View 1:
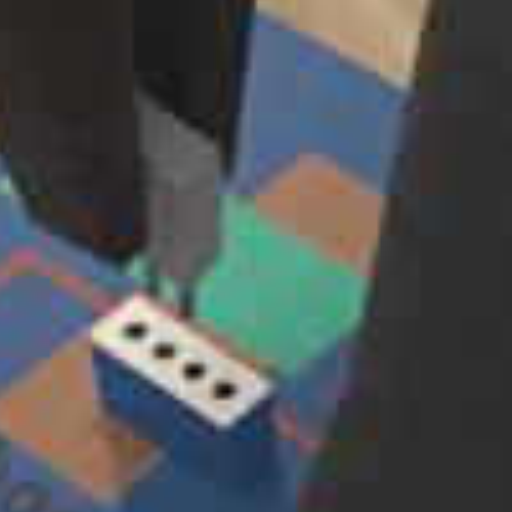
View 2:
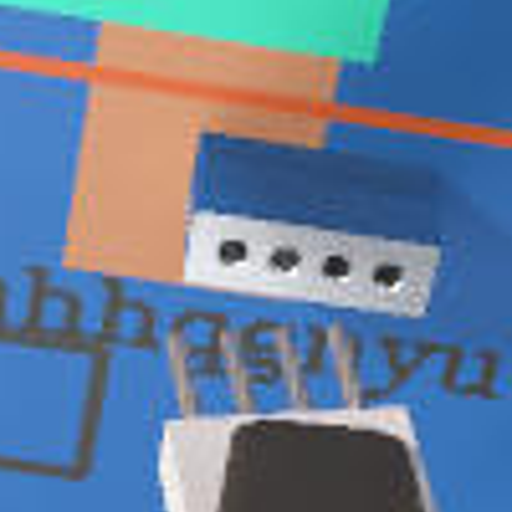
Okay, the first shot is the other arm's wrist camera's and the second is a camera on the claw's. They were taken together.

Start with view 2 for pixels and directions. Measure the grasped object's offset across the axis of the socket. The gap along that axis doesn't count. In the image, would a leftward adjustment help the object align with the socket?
No
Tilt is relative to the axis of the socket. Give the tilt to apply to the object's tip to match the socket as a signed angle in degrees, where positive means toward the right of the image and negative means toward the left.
+11°
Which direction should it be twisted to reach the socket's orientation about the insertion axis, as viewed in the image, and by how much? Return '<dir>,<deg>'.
clockwise,3
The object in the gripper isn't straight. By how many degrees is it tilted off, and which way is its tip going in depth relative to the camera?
9°, tip toward the camera
